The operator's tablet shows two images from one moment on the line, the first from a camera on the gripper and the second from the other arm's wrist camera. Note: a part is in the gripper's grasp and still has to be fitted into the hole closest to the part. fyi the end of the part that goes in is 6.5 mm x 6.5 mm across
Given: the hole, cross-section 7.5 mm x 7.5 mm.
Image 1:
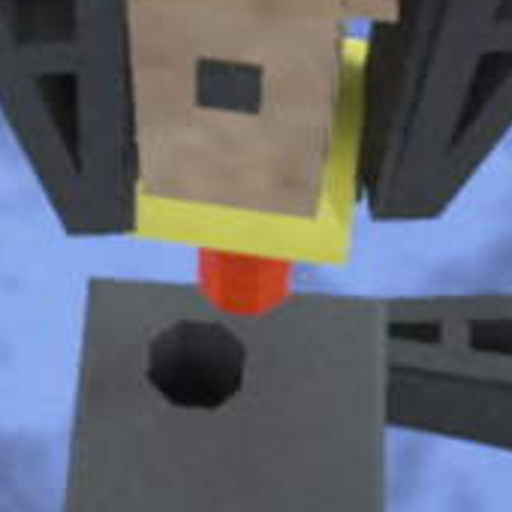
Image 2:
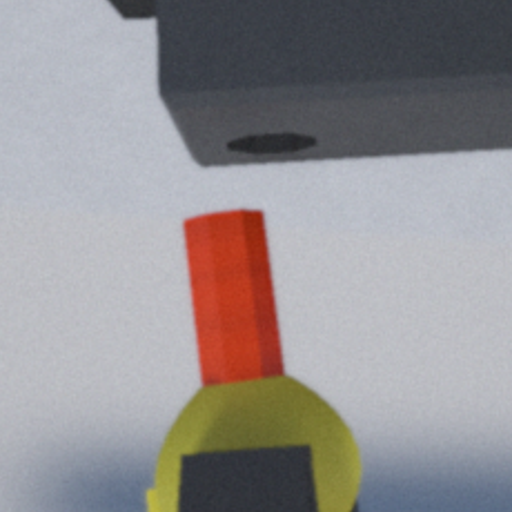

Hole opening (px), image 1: (197,363)
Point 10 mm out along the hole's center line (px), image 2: (277,263)
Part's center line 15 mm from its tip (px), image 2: (246,408)
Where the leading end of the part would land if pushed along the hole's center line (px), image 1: (239,319)
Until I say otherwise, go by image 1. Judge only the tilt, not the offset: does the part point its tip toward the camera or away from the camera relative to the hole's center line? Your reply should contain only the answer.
Away
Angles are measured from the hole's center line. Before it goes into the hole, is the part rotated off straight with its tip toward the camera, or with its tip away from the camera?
It's rotated with its tip away from the camera.
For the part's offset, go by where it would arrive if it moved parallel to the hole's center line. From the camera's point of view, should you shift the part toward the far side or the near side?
The near side
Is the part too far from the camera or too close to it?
Too far from the camera, by 4 mm.
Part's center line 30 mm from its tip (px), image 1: (252,45)
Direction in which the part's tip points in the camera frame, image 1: [0.07, 0.45, 0.89]
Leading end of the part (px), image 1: (244,276)
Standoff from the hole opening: 6 mm
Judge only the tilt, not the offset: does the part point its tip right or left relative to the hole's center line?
Right
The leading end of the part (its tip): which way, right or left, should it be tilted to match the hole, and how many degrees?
Left, 2°
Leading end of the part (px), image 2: (222,216)
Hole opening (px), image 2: (272,143)
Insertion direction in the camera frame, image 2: [-0.05, -0.95, 0.30]
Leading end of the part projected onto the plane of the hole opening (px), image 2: (219,138)
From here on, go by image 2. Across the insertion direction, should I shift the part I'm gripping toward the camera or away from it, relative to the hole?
I should shift it away from the camera.
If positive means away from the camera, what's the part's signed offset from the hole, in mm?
-3 mm
